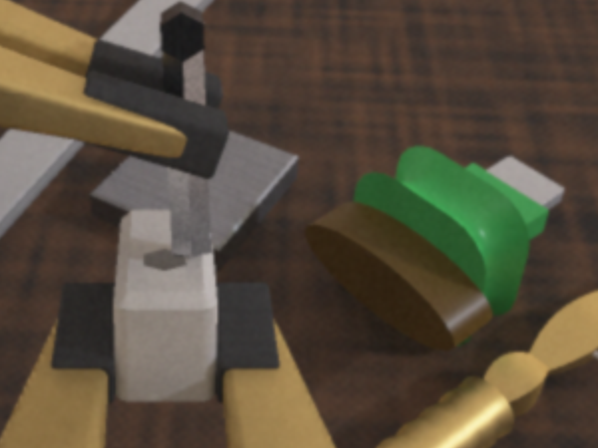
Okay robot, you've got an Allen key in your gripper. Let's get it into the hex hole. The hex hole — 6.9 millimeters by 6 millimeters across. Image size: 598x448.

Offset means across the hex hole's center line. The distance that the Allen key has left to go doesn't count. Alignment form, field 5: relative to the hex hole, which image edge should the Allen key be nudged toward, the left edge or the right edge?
Left edge

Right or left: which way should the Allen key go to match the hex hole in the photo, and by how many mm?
Left, 4 mm

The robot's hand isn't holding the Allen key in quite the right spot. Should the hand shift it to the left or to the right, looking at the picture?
It should shift it to the left.

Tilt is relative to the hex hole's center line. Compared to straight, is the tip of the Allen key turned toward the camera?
Yes

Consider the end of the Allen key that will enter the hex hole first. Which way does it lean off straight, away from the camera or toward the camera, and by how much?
Toward the camera, 7°

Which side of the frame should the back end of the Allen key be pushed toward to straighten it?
Right

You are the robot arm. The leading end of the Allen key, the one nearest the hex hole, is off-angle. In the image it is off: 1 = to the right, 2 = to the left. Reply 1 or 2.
1
